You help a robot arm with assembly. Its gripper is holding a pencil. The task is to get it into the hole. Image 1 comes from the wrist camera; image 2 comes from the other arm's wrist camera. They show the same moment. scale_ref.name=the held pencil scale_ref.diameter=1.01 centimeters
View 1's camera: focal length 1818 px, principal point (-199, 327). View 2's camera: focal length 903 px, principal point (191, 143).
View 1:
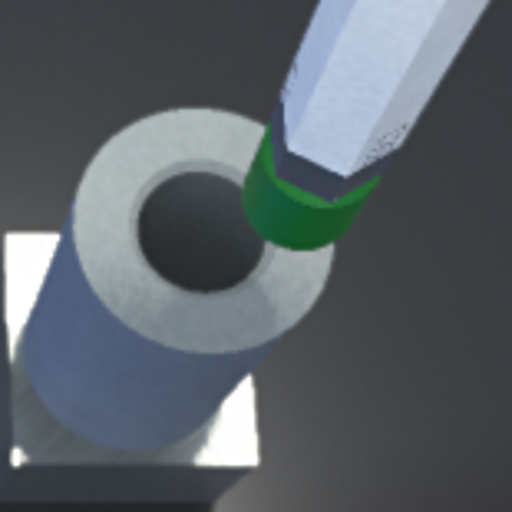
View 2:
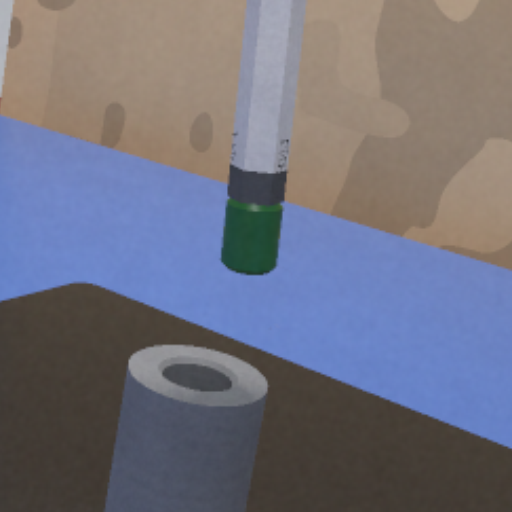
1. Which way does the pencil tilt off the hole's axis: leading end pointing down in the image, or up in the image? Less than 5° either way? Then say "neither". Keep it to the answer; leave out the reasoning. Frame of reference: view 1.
neither

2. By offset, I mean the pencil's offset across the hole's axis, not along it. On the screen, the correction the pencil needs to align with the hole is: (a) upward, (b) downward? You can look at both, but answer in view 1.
(a) upward

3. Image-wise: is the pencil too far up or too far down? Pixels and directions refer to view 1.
Too far down

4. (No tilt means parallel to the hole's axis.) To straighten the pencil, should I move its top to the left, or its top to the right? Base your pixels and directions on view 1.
Top to the right

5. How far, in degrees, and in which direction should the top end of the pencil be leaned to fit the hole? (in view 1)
4° to the right

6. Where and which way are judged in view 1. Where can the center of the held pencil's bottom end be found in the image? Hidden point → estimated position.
(297, 201)

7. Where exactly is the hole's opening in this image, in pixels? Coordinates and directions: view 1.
(203, 228)

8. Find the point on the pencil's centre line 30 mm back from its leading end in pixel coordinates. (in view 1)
(372, 55)

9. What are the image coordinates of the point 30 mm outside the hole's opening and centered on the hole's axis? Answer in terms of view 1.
(276, 111)

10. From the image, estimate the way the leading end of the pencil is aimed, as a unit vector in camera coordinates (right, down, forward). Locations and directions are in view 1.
[0.07, 0.30, 0.95]

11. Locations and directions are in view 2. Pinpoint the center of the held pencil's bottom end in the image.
(248, 267)

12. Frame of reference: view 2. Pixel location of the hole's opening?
(198, 373)

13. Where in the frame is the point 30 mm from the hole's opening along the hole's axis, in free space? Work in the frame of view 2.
(224, 219)

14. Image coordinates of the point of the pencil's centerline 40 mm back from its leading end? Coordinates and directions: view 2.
(271, 44)

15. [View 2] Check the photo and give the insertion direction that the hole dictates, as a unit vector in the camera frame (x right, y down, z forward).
[-0.16, 0.98, 0.15]

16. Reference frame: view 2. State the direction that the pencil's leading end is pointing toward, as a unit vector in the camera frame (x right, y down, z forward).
[-0.09, 0.98, 0.17]

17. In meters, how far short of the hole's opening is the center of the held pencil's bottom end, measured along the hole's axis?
0.023 m

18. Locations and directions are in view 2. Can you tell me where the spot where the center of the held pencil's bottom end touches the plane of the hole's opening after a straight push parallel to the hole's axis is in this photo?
(226, 386)

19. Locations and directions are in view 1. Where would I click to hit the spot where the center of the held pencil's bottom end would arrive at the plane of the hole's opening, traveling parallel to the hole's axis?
(238, 280)

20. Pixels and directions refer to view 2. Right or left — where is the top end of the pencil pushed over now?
It is pushed over to the left.

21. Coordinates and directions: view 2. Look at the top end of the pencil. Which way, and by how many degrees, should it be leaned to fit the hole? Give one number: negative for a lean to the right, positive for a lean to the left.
-4°
